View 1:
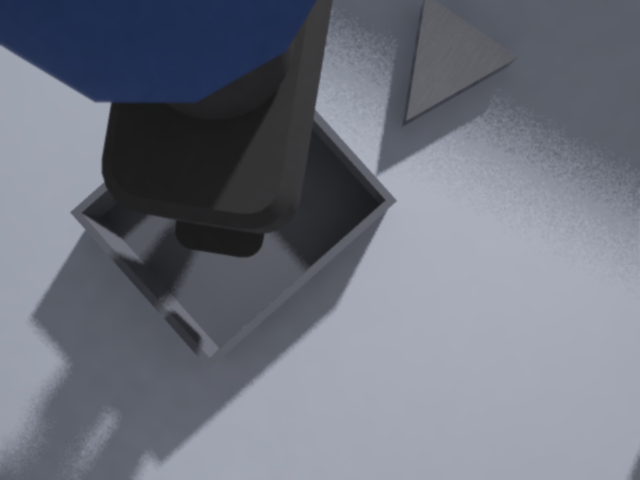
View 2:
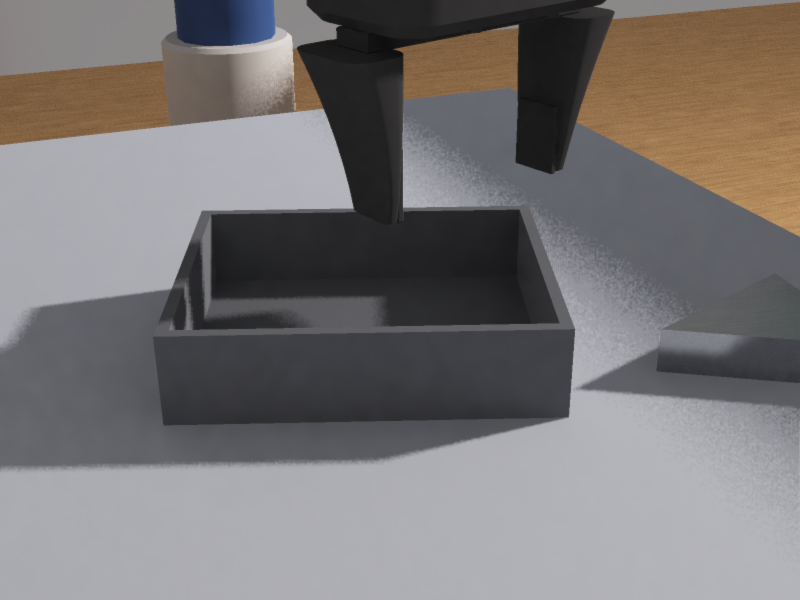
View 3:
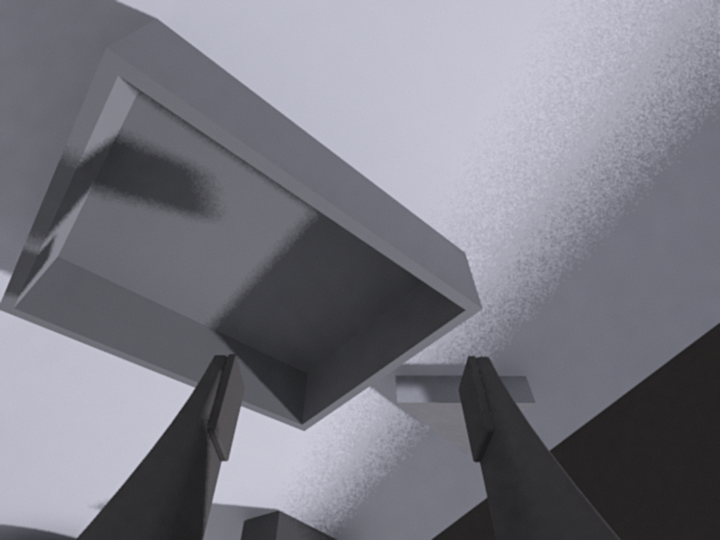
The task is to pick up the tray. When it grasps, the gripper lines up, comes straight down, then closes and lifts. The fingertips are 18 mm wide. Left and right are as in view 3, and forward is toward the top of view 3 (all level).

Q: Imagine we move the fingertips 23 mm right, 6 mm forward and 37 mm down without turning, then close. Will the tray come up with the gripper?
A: Yes

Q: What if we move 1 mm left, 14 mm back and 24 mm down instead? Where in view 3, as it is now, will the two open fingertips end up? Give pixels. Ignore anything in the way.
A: (257, 340) and (442, 341)

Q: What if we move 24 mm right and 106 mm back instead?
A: (331, 506) and (478, 506)

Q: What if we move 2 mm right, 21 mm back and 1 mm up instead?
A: (257, 409) and (458, 410)

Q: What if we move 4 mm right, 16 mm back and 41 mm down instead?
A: (277, 311) and (446, 313)

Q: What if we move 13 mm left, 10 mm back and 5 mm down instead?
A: (209, 377) and (415, 378)
